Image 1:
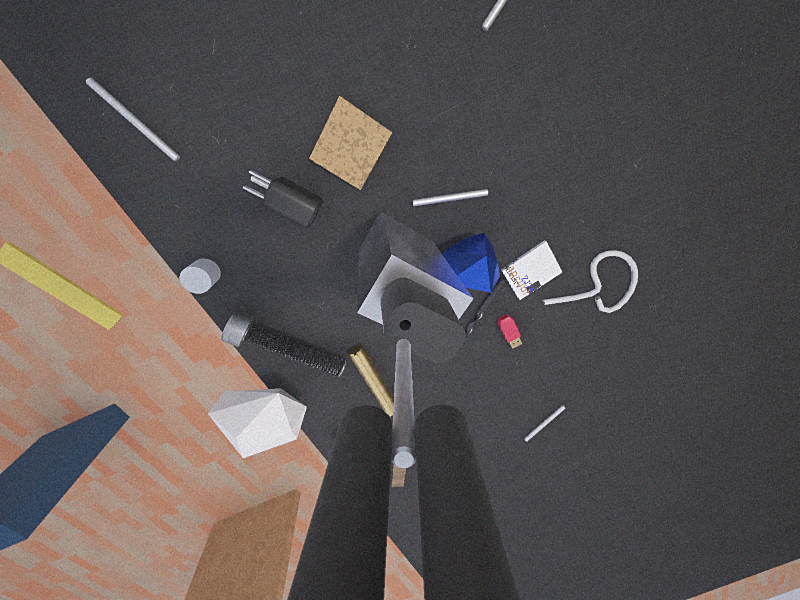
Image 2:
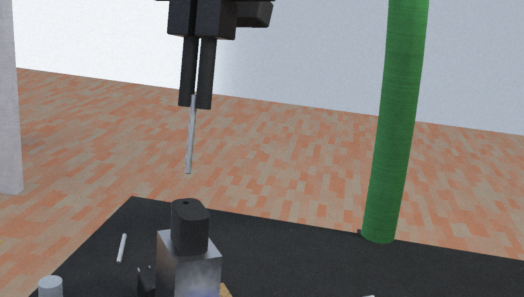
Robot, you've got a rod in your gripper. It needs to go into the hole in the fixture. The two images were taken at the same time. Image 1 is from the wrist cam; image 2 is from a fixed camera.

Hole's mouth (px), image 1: (405, 325)
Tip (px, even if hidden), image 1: (403, 344)
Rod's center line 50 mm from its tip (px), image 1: (403, 413)
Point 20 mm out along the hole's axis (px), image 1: (410, 347)
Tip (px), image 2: (187, 173)
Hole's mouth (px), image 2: (186, 202)
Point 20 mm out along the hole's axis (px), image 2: (187, 181)
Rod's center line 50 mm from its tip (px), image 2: (192, 115)
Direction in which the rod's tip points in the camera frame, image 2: [-0.10, 0.99, 0.12]
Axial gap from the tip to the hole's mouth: 24.9 mm
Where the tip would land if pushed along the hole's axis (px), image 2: (186, 199)
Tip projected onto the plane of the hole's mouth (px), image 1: (397, 316)

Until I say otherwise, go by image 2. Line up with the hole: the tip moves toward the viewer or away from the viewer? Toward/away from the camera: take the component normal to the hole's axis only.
Toward

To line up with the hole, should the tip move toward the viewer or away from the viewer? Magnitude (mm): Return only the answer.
Toward, 6.1 mm

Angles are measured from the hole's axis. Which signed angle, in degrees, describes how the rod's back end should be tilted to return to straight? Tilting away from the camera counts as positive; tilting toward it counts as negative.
-12.1°

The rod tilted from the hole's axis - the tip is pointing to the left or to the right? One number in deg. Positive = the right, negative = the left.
-2.0

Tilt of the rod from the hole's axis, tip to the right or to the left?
Left

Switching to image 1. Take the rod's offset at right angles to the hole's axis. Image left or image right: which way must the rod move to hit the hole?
Image right
